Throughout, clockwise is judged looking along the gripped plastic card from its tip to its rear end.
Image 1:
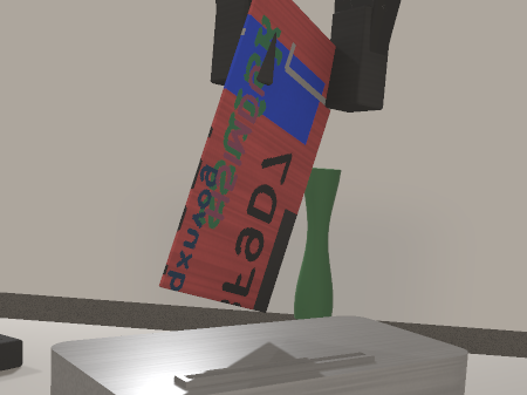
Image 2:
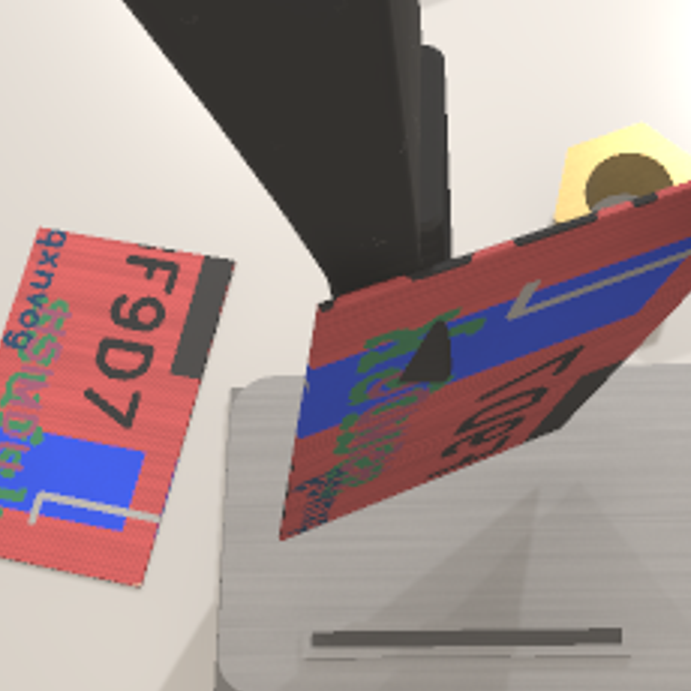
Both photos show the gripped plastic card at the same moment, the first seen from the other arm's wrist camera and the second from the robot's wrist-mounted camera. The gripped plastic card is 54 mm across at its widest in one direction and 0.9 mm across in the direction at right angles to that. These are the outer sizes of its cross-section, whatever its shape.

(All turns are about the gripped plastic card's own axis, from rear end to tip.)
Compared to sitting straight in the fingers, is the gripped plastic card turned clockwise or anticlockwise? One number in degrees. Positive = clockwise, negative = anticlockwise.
25.7

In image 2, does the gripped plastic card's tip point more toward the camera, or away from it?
away
